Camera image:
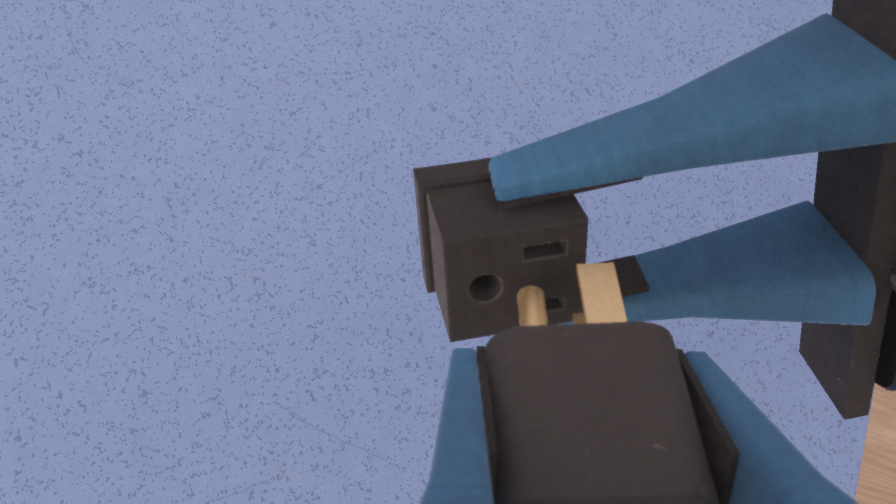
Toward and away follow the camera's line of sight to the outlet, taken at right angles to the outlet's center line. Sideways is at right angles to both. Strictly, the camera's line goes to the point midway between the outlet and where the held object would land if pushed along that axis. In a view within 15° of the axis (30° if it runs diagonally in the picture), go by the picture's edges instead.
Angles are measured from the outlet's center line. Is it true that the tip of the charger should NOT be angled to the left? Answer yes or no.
no

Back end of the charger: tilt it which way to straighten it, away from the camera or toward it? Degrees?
Toward the camera, 3°

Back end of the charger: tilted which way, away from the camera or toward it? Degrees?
Away from the camera, 3°

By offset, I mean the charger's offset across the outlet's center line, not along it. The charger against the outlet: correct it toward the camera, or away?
toward the camera

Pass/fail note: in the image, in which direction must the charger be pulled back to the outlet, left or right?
Left

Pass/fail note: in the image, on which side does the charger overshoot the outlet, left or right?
Right

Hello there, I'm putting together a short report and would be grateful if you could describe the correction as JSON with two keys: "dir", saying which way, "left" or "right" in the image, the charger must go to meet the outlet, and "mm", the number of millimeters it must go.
{"dir": "left", "mm": 6.9}
